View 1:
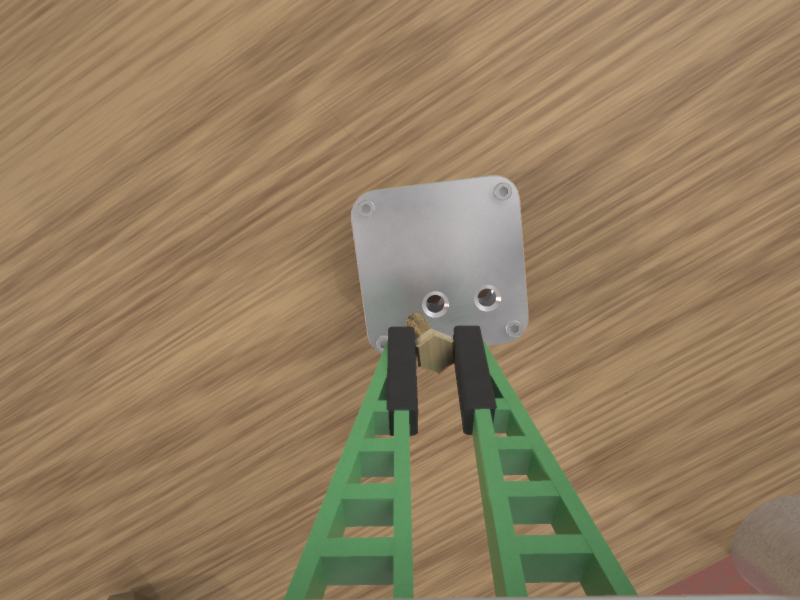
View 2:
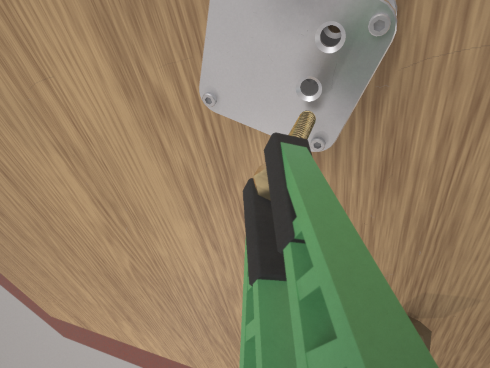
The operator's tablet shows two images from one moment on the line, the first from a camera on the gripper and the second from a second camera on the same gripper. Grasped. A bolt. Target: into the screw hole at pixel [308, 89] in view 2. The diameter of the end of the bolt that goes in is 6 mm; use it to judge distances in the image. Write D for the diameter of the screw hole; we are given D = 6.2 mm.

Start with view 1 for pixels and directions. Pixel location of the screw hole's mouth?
(435, 304)
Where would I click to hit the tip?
(415, 321)
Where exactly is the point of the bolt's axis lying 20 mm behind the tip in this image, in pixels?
(424, 334)
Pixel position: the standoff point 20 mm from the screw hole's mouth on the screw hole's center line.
(440, 319)
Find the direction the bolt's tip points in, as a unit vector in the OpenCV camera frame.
[-0.09, -0.15, 0.98]
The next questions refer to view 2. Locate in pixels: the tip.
(307, 118)
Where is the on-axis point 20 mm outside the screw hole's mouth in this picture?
(295, 118)
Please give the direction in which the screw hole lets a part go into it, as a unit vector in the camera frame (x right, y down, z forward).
[0.34, -0.64, 0.69]
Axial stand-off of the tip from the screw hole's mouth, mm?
5.2 mm
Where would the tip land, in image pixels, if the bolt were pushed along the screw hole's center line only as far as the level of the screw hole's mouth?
(310, 111)
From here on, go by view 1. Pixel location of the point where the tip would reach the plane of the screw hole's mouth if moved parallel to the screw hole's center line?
(414, 317)
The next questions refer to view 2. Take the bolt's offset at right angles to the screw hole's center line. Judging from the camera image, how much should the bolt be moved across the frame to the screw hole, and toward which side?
3.6 mm toward the left
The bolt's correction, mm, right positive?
-3.6 mm
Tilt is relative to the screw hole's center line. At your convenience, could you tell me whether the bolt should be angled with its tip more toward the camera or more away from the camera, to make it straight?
Toward
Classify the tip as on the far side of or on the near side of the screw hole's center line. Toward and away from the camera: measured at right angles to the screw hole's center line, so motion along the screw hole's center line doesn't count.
far side
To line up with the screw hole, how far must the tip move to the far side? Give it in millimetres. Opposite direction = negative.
-7.3
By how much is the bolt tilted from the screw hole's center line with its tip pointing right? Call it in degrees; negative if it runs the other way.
2
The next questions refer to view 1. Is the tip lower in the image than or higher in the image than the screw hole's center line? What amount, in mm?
lower, 4.5 mm
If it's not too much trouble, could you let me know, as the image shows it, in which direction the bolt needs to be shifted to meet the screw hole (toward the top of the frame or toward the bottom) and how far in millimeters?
Toward the top of the frame, 4.5 mm
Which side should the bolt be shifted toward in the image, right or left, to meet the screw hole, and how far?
Right, 6.8 mm
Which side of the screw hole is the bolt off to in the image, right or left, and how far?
Left, 6.8 mm
